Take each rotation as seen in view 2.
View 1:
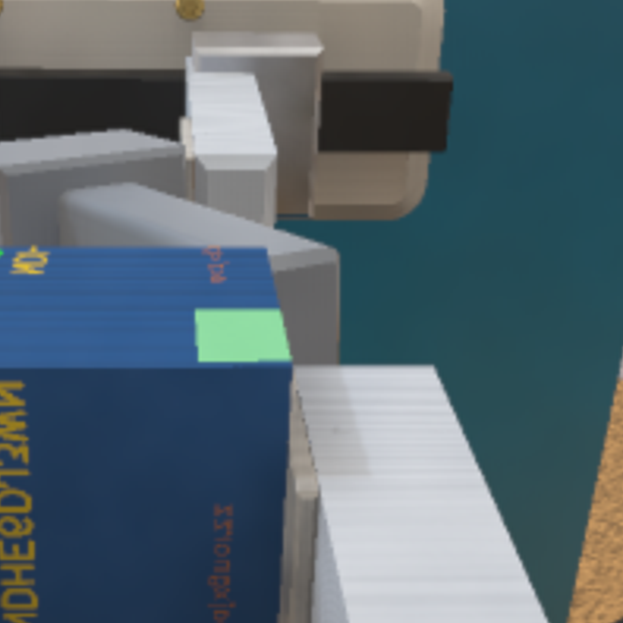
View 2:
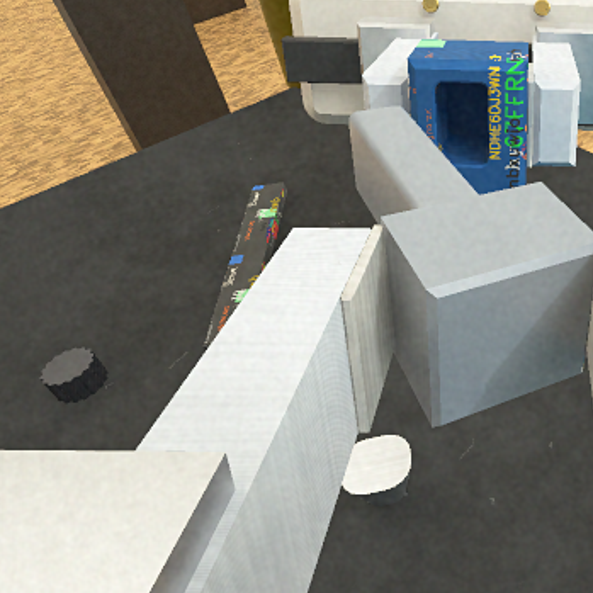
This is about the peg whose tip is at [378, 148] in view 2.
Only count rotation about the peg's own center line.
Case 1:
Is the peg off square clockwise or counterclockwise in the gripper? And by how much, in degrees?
clockwise, 2.2 degrees
